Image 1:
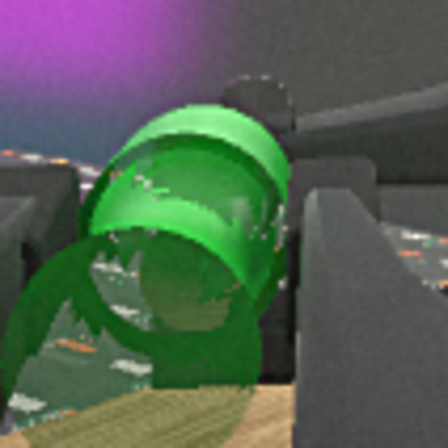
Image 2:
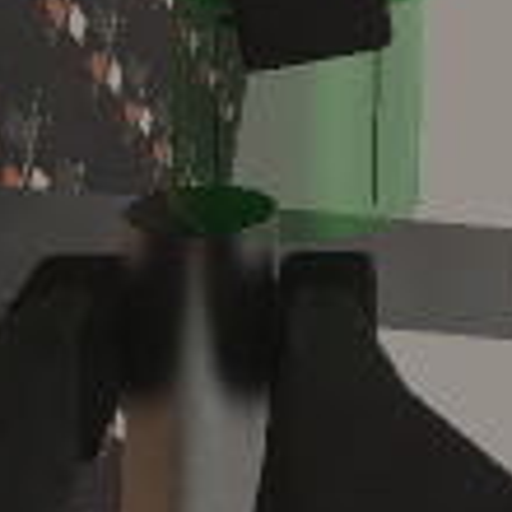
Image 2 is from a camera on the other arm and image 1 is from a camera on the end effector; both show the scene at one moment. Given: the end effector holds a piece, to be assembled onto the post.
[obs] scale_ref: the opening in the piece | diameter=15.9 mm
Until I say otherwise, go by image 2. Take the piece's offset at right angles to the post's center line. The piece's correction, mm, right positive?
-9.3 mm

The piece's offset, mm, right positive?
9.3 mm
